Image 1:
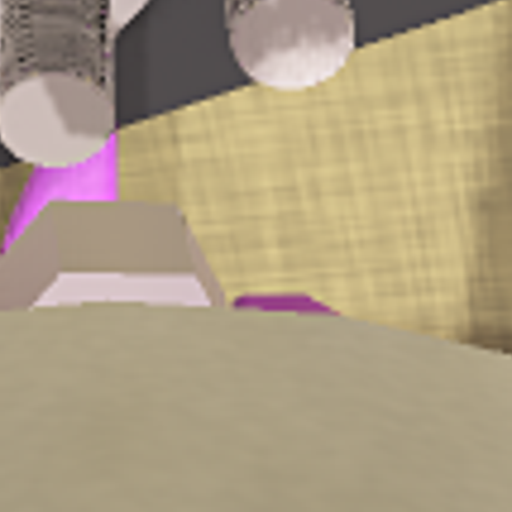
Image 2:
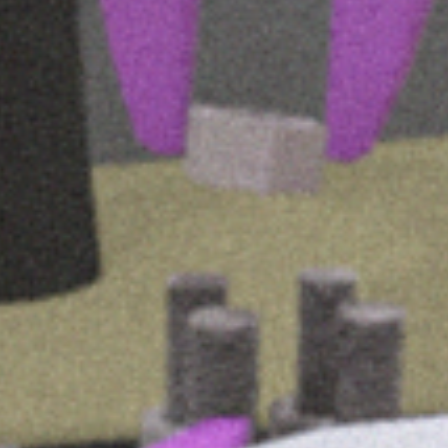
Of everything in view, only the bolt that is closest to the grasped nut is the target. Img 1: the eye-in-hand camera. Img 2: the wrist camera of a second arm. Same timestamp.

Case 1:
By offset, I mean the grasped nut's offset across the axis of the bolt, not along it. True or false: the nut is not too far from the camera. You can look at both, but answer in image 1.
False
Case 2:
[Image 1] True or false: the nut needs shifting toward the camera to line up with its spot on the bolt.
True
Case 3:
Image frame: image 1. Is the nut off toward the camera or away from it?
away
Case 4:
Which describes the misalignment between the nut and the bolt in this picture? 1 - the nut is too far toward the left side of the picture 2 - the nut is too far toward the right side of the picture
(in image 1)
2
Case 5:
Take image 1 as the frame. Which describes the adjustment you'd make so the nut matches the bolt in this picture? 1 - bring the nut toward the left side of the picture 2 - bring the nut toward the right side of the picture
1
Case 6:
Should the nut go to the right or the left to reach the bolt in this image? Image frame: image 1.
The left
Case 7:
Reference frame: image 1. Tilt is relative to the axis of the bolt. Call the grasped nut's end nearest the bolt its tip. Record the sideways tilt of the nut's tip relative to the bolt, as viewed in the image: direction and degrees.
Left, 6°
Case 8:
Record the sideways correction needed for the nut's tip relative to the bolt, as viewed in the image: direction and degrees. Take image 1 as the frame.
Right, 6°
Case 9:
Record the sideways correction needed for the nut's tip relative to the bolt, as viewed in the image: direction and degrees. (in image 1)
Right, 6°
